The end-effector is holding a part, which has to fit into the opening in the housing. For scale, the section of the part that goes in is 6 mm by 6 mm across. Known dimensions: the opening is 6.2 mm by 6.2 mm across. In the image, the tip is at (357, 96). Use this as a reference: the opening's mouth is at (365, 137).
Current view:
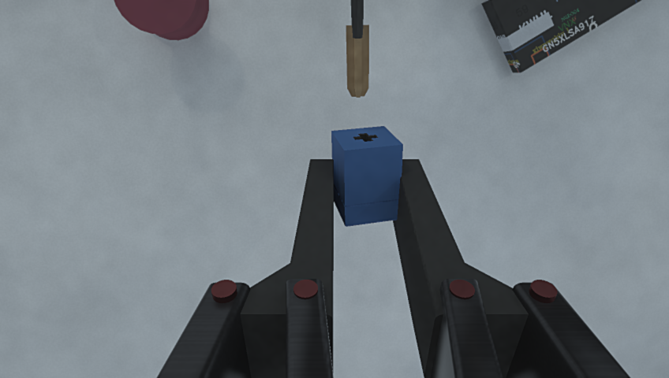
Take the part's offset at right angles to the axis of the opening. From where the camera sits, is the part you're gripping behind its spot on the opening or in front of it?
Behind
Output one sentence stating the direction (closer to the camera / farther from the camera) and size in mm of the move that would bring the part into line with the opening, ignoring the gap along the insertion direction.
Move it 3.7 mm closer to the camera.
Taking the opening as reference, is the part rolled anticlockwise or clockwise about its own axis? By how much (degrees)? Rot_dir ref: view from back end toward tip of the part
clockwise, 12.3°
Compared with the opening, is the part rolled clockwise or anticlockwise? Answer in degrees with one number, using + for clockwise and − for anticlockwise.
12.3
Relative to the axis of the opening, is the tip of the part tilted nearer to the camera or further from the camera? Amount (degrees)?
nearer, 2.4°
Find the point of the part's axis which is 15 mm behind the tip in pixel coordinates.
(357, 39)
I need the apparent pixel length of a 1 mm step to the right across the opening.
3.5
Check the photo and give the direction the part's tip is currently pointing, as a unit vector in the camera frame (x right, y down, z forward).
[0.03, 0.91, 0.41]
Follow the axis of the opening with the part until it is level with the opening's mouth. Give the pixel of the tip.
(357, 132)
